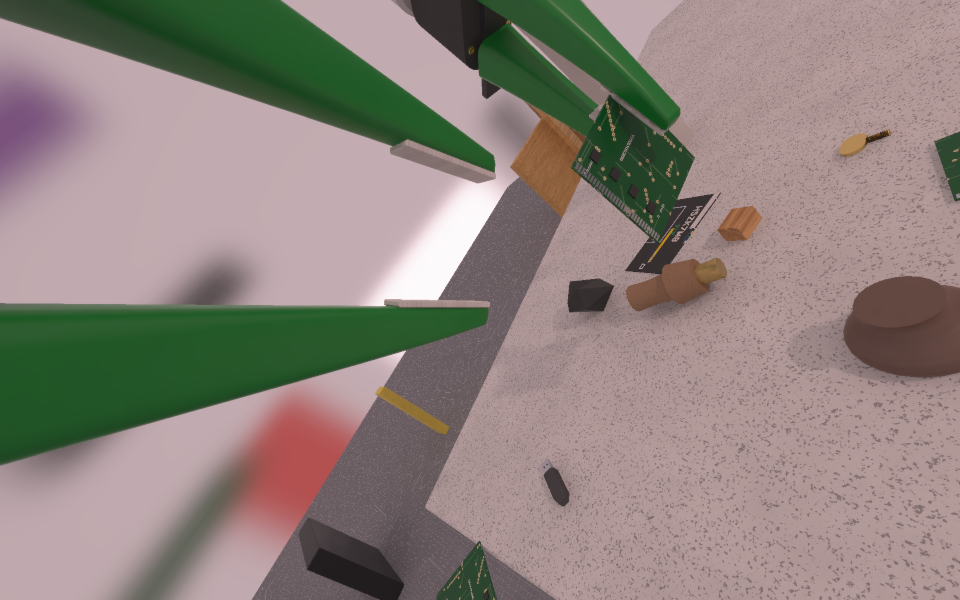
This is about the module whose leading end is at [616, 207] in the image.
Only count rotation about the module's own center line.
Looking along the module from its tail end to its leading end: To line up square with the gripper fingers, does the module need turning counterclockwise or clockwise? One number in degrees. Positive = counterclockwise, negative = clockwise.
-28
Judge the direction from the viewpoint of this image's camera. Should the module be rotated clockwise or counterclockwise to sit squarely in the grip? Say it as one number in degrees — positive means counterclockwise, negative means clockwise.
28
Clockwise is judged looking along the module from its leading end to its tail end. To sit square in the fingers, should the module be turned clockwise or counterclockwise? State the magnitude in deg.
Counterclockwise, 28 degrees
